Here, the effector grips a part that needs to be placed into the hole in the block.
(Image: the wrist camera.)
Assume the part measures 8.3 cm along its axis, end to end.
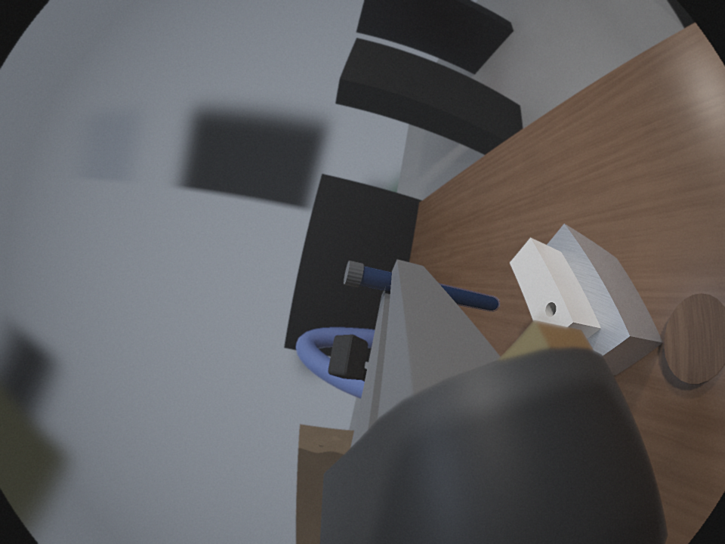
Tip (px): (497, 305)
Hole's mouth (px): (550, 309)
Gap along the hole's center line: 41.8 mm
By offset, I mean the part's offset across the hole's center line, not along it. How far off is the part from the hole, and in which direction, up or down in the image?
4.3 mm down
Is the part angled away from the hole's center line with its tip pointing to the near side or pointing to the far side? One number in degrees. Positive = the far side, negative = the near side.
0
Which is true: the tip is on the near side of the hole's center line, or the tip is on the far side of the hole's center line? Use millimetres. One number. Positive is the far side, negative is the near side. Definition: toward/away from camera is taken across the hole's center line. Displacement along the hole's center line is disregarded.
+5.0
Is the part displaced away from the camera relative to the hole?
Yes
